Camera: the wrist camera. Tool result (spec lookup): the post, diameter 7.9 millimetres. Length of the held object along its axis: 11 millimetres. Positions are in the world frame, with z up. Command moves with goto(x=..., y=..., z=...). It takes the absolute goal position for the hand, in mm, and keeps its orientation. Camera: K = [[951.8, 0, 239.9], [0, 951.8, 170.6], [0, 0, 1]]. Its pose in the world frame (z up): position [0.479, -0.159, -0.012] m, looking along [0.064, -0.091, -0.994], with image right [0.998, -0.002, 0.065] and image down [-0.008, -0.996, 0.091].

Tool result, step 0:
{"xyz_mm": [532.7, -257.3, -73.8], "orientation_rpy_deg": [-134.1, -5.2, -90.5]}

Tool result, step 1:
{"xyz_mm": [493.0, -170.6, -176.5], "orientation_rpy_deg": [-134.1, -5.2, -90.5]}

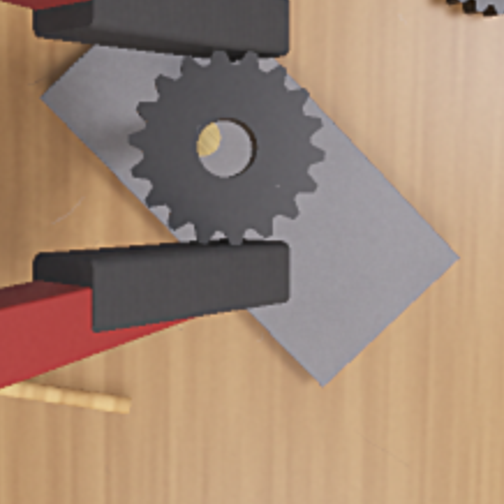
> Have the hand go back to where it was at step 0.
goto(x=532.7, y=-257.3, z=-73.8)

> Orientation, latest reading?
[-134.1, -5.2, -90.5]

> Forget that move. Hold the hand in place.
goto(x=493.0, y=-170.6, z=-176.5)

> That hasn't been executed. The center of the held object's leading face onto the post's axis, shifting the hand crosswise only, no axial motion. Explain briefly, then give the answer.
Now at [493.0, -170.6, -176.5]
Move by [-3.1, 0.2, 0.0]
x: 493.0 - 3.1 = 489.9
y: -170.6 + 0.2 = -170.4
z: -176.5 + 0.0 = -176.5
Answer: goto(x=489.9, y=-170.4, z=-176.5)
